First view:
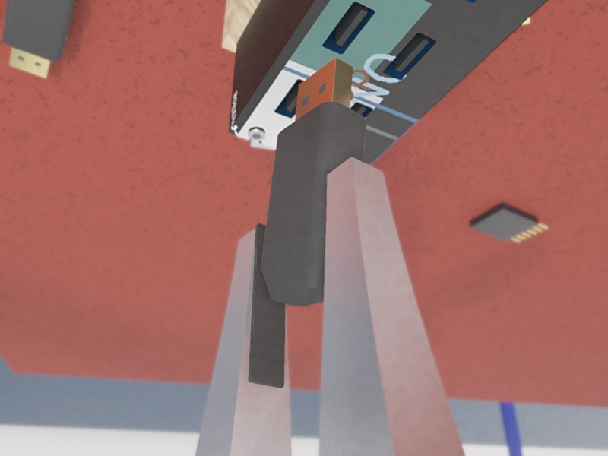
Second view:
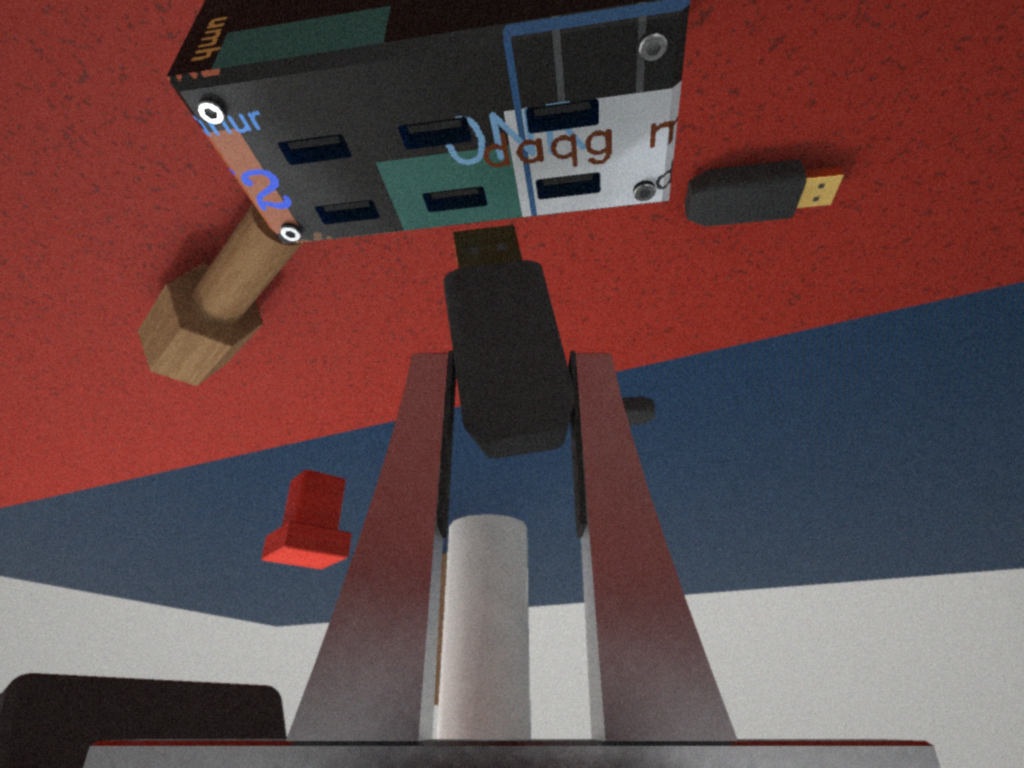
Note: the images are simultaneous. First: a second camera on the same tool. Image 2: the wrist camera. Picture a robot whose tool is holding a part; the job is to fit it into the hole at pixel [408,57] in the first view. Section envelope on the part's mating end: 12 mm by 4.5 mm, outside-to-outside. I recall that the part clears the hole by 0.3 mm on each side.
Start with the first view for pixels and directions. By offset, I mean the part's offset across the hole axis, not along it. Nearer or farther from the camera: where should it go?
farther

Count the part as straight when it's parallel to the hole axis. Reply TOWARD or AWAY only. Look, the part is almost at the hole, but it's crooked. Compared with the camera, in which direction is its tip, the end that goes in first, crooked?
TOWARD

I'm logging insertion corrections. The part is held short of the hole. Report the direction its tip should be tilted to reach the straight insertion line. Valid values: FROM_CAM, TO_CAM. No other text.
FROM_CAM

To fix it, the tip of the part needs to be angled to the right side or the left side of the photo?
It needs to be angled to the left side.

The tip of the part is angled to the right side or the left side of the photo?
It is angled to the right side.

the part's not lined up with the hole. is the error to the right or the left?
to the left

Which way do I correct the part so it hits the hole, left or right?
right

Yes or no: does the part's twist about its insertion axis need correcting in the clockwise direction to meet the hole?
No

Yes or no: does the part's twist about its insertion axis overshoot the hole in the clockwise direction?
Yes
